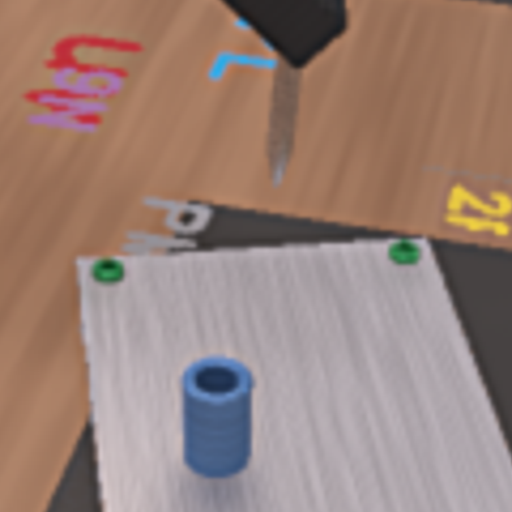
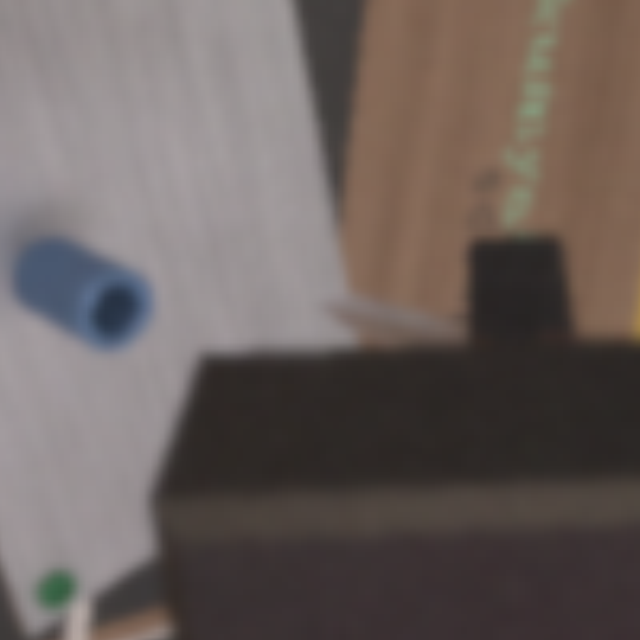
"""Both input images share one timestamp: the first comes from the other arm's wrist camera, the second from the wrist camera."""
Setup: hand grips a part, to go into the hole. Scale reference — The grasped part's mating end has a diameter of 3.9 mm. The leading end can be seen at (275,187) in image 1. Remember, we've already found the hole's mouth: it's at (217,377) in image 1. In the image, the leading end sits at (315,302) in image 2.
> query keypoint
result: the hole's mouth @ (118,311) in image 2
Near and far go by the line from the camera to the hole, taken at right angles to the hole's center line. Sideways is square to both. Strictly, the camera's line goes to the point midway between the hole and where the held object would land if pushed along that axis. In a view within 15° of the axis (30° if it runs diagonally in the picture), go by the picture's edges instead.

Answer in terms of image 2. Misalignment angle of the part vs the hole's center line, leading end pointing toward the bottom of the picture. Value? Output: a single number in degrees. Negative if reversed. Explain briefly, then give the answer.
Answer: Leading end at (315,302)
10 mm back along its center line: (380,320)
If it were straight, that would be at (377,330)
The difference has a component of 10.6 px toward the top of the picture
At about 9.47 px/mm, that's 10.6 / 9.47 = 1.1 mm
Its tail end leans asin(1.1 / 10) = 6° that way, so its leading end points toward the bottom of the picture
Answer: 6
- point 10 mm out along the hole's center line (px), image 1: (218,324)
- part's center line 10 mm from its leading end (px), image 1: (282,122)
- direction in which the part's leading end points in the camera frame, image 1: [-0.10, 0.78, 0.61]
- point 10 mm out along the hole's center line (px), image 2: (166,337)
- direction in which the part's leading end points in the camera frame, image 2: [-0.77, -0.17, 0.61]
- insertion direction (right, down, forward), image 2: [-0.74, -0.27, 0.62]
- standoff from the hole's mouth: 28.5 mm
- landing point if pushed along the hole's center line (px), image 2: (166,234)
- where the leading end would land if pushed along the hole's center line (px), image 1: (269,345)
